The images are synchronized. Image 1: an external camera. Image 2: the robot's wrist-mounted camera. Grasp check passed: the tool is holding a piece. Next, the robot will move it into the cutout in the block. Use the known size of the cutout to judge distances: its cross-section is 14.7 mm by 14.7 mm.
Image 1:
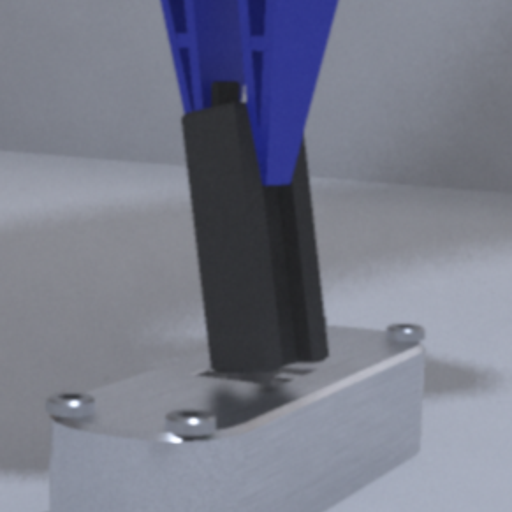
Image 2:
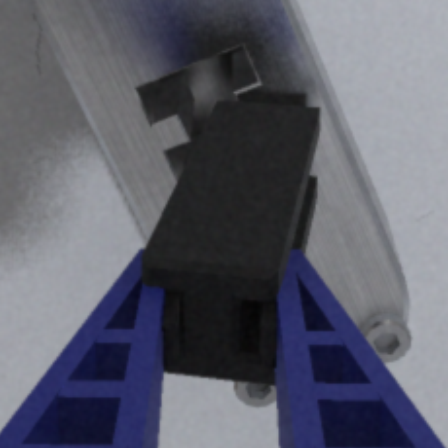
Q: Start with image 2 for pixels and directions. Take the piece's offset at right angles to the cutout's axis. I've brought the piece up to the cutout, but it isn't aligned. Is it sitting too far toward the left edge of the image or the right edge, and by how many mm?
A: The right edge, 7.2 mm

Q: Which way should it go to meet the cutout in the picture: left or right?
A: Left

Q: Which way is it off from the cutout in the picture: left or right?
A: Right

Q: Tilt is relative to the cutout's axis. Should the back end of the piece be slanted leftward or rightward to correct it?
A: It should be slanted rightward.

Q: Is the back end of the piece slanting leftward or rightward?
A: It slants leftward.

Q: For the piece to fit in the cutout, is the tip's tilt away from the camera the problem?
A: No

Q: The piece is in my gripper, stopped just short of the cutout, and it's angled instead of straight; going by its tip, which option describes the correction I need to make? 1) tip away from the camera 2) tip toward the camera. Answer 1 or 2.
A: 1

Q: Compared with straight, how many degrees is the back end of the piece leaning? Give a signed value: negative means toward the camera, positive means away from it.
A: +2°

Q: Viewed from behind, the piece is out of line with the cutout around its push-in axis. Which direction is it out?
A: Clockwise

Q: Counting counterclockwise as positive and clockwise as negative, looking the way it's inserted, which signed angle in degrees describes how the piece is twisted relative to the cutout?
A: -24°

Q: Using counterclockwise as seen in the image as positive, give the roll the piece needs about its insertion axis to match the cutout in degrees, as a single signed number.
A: 24

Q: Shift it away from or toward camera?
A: Toward

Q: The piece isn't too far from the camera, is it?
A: Yes, it is.

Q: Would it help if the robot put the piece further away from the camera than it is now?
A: No
